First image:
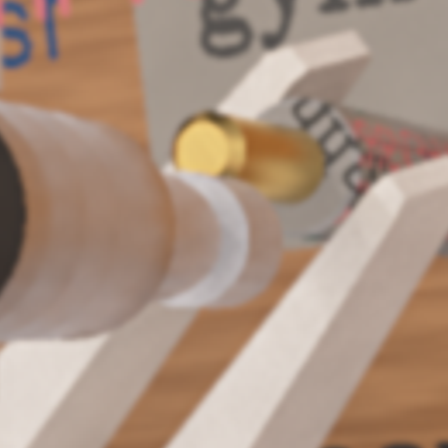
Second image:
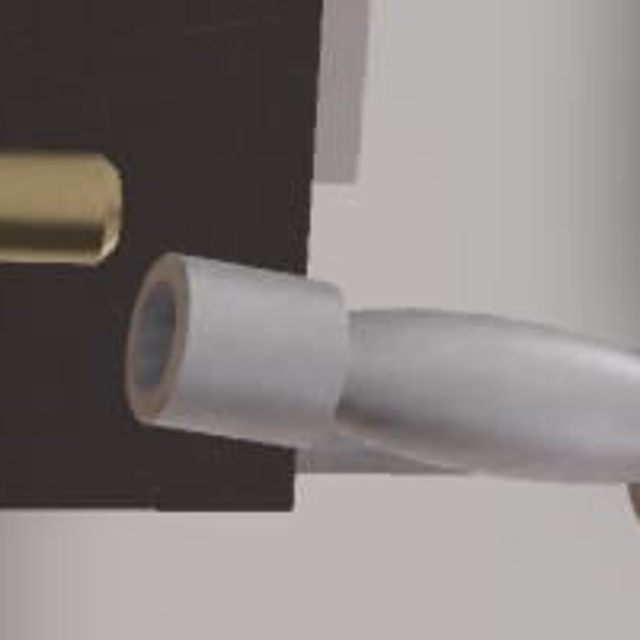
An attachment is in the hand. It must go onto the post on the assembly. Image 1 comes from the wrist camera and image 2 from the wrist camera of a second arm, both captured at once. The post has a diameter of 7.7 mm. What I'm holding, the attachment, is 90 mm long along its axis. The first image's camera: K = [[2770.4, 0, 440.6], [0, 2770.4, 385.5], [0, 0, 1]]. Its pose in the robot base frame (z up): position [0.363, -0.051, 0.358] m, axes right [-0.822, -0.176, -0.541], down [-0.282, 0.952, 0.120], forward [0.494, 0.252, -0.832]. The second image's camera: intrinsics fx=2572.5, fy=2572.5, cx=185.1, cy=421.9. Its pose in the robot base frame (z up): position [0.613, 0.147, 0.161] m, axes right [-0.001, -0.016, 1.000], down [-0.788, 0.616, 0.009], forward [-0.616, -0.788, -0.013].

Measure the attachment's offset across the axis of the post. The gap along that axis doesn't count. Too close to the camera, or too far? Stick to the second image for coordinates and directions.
Too close.
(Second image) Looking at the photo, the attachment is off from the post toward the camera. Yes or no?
Yes
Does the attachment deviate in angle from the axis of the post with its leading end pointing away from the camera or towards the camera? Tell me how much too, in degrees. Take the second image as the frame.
Towards, 7°
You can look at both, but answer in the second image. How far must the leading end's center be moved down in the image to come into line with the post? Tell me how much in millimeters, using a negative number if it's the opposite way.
-9
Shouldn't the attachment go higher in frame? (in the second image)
Yes
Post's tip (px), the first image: (202, 151)
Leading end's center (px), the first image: (221, 242)
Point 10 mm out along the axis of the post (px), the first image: (150, 141)
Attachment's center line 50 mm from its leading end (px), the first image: (33, 226)
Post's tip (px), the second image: (113, 208)
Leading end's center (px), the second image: (154, 337)
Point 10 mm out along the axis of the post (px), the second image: (253, 212)
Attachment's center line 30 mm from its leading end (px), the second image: (539, 404)
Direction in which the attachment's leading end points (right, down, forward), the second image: [-0.93, -0.15, -0.34]
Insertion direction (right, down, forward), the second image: [-0.98, -0.01, -0.21]
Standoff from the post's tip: 3 mm
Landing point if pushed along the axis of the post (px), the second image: (118, 336)
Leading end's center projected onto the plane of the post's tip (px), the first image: (233, 244)
